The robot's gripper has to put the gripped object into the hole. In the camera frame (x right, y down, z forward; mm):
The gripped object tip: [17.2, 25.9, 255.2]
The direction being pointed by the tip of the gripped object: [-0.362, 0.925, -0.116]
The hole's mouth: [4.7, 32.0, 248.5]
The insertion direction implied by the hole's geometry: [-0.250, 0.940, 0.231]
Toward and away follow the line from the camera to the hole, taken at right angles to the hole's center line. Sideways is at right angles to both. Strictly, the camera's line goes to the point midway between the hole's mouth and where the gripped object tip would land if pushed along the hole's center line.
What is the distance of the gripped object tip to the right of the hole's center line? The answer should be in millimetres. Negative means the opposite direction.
+10
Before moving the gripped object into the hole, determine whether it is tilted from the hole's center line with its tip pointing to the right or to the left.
left
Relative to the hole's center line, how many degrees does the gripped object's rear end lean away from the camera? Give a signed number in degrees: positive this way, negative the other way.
+20.5
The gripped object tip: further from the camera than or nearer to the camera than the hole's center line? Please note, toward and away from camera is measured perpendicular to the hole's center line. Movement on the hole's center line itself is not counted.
further
